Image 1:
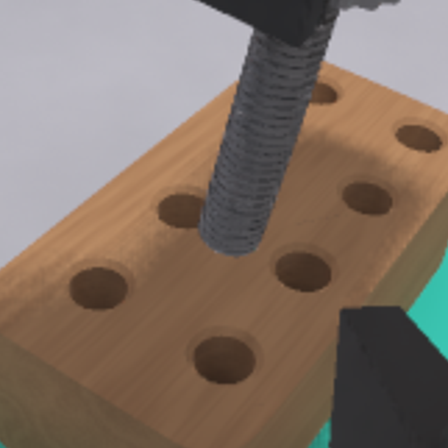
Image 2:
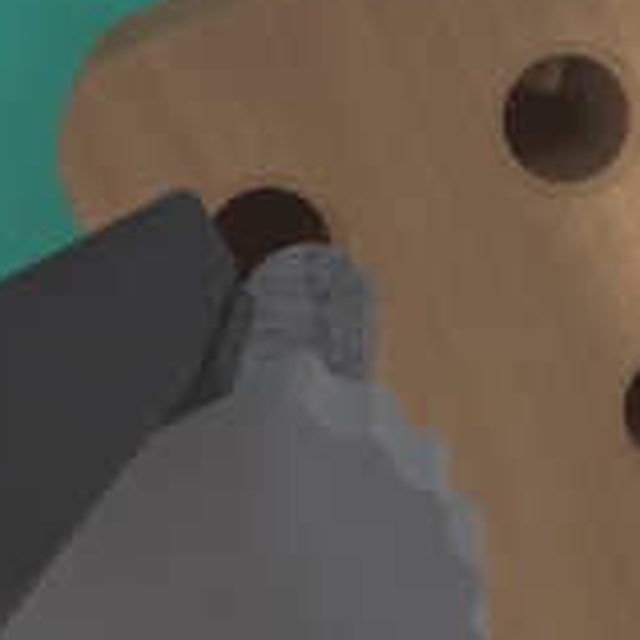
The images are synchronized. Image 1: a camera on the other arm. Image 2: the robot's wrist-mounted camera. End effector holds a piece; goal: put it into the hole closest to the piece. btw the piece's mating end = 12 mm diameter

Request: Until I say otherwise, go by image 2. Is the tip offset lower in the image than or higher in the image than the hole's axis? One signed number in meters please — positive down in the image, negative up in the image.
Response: -0.0013
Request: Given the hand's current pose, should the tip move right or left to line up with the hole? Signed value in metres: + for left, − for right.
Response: +0.0023
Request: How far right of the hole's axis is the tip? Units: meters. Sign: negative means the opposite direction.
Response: +0.0023
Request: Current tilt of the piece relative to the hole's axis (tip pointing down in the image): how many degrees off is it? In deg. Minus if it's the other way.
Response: -4
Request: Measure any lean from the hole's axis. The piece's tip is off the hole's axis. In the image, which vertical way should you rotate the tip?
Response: Down
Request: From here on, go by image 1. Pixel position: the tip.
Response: [229, 234]
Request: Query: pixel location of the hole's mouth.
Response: [224, 354]
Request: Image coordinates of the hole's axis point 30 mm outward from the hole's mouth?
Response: [241, 246]
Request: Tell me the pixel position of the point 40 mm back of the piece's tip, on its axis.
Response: [284, 56]
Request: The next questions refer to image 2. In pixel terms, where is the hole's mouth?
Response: [269, 254]
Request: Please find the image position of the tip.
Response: [311, 308]
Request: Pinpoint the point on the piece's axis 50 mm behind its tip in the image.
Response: [263, 519]
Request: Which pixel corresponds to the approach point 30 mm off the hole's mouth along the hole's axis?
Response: [283, 319]
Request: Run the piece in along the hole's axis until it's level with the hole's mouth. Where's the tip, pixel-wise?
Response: [292, 241]
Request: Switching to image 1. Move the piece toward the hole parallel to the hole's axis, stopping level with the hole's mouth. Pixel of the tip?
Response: [213, 349]
